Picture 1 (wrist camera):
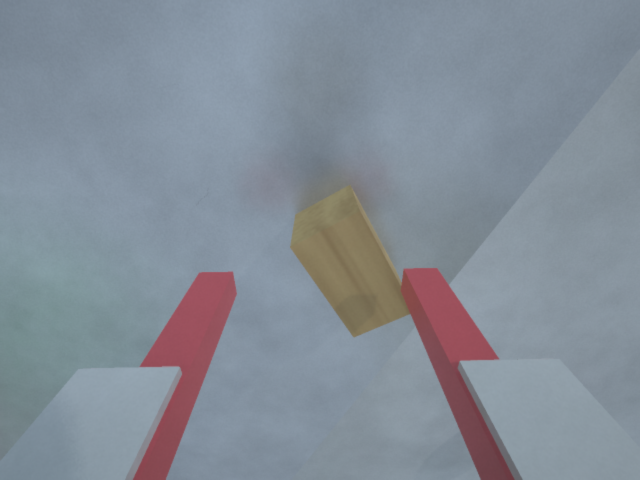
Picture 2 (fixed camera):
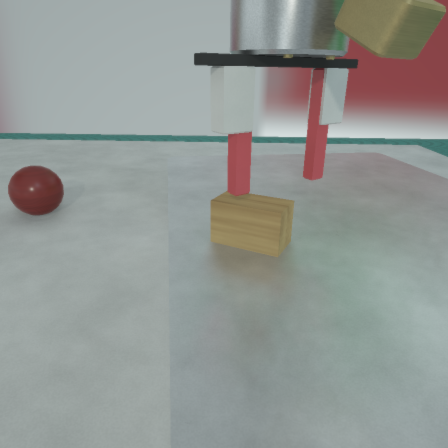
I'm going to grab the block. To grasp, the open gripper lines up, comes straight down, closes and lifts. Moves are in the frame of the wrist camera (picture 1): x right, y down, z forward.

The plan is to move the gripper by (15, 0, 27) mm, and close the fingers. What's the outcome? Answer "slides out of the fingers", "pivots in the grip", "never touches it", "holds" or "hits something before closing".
holds

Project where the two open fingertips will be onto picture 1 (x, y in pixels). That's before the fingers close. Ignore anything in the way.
(288, 273) and (418, 270)

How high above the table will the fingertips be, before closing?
19 mm
